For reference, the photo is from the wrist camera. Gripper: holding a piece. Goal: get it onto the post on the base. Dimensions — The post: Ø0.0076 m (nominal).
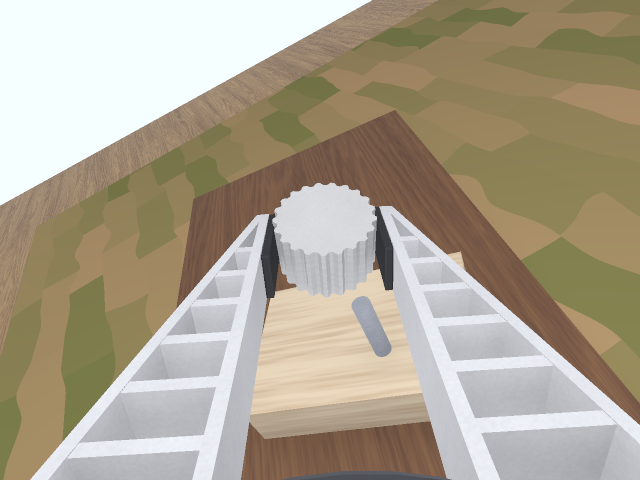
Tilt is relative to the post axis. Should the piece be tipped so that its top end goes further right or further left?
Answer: left
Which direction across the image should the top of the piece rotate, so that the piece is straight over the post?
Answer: Left
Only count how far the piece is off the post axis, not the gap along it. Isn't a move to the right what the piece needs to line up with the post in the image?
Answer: Yes
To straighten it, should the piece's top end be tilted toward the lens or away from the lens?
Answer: Away from the lens, 14 degrees.
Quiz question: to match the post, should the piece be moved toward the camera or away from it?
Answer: Toward it
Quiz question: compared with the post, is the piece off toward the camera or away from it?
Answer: Away from it
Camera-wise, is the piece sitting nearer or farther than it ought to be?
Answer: farther
